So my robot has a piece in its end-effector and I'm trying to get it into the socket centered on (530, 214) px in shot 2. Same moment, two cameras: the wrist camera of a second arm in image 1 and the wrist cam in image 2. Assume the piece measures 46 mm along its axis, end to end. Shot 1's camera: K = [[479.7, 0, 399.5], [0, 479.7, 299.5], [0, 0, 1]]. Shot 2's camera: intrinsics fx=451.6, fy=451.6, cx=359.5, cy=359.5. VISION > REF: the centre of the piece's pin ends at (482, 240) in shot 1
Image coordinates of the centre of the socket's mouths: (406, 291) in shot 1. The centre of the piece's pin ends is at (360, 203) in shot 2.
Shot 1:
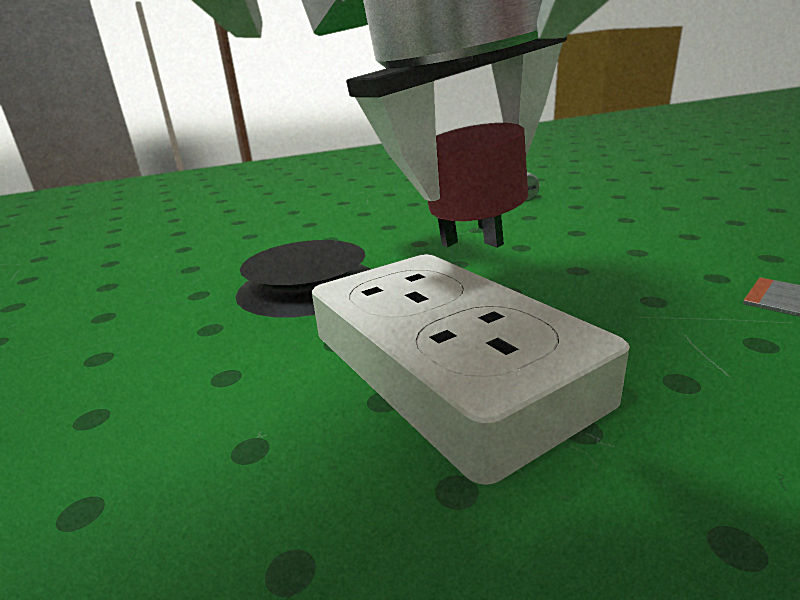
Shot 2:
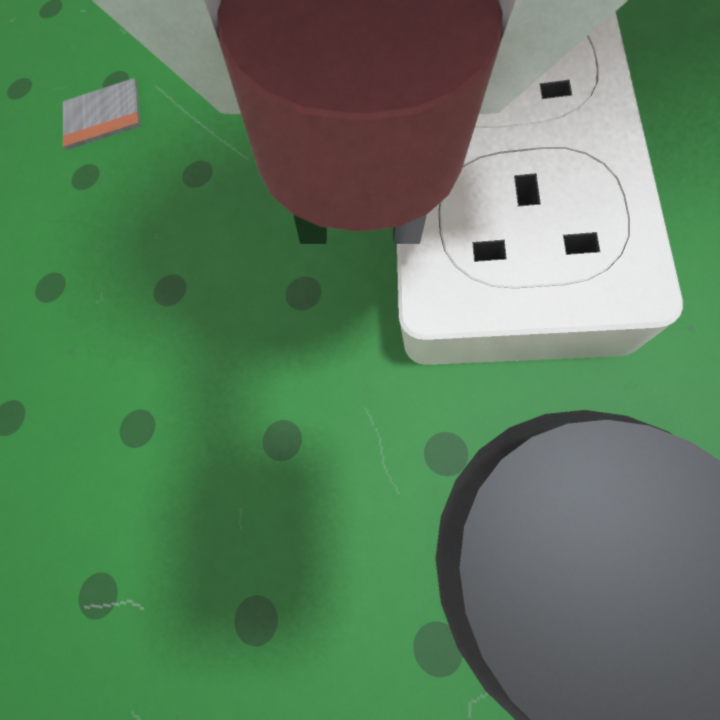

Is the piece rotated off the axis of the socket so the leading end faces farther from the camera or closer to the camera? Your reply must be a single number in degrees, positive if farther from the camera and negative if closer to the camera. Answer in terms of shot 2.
-1
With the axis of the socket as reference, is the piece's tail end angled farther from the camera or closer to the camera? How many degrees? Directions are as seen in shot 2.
farther, 1°
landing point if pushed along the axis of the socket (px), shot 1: (482, 265)
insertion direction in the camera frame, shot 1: [0.06, 0.90, 0.43]
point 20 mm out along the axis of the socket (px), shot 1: (403, 245)
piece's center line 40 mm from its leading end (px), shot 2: (360, 45)
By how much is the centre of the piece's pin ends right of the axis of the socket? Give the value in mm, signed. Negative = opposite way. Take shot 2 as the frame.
-42
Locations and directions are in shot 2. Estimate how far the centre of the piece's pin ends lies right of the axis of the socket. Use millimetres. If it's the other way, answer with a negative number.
-42
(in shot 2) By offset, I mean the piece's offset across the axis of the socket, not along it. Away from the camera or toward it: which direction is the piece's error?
Toward the camera.
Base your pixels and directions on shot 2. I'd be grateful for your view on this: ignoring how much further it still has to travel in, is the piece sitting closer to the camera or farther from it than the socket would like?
closer
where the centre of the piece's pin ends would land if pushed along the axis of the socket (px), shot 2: (366, 231)
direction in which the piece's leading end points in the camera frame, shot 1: [0.19, 0.85, 0.50]
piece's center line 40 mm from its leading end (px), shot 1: (472, 151)
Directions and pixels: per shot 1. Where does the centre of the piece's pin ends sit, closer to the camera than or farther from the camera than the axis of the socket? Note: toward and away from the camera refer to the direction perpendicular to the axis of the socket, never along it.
farther
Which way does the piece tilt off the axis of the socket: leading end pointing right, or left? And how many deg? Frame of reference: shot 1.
right, 7°
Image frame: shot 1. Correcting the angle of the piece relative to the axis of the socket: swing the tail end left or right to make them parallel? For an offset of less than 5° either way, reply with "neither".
right
